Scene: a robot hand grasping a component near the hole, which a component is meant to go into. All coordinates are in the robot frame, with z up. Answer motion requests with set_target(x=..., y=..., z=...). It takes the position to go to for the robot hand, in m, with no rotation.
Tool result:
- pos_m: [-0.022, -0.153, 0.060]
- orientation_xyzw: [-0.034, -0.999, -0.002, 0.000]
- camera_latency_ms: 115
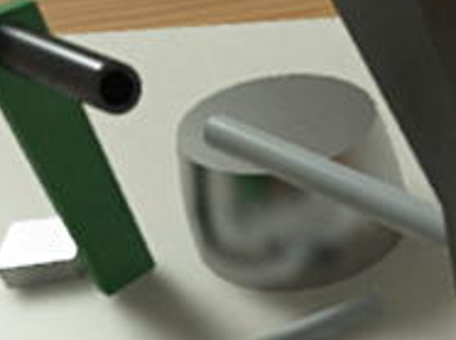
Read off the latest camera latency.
115 ms
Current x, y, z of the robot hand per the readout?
[-0.022, -0.153, 0.060]
